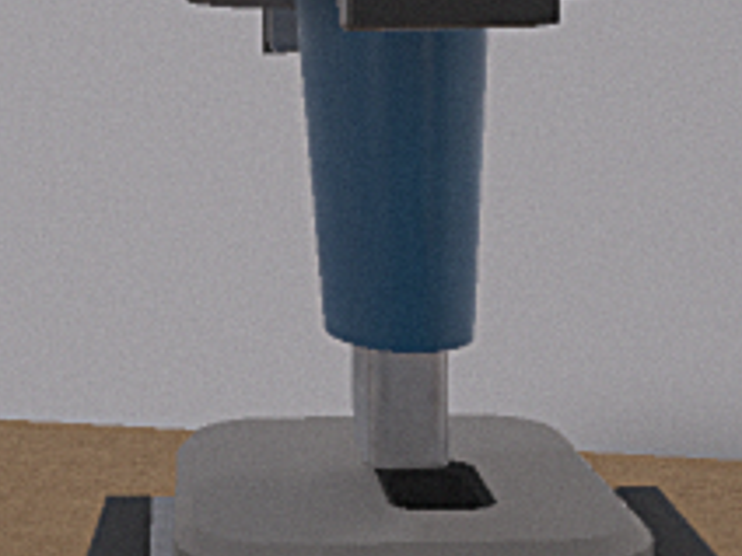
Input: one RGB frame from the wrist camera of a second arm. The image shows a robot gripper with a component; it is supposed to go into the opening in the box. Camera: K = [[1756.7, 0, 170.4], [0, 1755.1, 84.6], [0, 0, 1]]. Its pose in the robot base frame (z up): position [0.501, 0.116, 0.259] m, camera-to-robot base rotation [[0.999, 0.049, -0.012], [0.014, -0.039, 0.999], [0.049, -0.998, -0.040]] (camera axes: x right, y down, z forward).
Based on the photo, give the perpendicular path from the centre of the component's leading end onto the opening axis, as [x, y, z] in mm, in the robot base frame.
[2.6, -1.2, 0.2]
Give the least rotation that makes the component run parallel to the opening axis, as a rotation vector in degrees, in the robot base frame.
[3, 0, 0]
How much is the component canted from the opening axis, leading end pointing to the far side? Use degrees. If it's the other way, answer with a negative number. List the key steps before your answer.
If it were straight, the component would be seen about 76° from end-on
It's seen about 79° from end-on
Its tail end leans 79 - 76 = 3° to the far side, so its leading end points to the near side
Answer: -3
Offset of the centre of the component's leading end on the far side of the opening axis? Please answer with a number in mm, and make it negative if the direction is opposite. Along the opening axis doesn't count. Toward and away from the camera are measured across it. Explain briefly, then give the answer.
Leading end at [399, 452], opening at [433, 484]
Gap along the axis ≈ 2.4 mm
Pushed straight in, it lands at [400, 480]
Its miss has a component of 2.7 px to the far side
Scale that way ≈ 3.05 px/mm
Offset = 2.7 / 3.05 = 0.9 mm
Answer: 0.9
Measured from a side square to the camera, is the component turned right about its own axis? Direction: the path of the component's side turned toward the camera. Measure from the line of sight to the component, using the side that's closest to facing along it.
Yes
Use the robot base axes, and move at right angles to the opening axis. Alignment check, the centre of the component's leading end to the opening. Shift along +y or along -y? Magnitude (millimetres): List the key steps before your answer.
Move right ≈ 2.8 mm, along [0.99, -0.12, 0.07]
Move to the far side ≈ -0.9 mm, along [0.12, 0.99, 0.00]
y: 2.8 × -0.12 + -0.9 × 0.99 = -1.2 mm
Answer: 1.2 mm -y
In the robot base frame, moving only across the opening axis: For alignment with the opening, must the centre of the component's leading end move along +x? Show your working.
Move right ≈ 2.8 mm, along [0.99, -0.12, 0.07]
Move to the far side ≈ -0.9 mm, along [0.12, 0.99, 0.00]
x: 2.8 × 0.99 + -0.9 × 0.12 = 2.7 mm
Answer: Yes
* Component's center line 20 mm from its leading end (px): [394, 218]
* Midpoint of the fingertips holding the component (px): [387, 40]
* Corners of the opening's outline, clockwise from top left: [381, 462], [461, 461], [490, 507], [401, 508]
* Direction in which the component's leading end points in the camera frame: [0.02, 1.00, -0.02]
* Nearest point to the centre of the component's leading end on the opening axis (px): [432, 455]
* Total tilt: 3 degrees
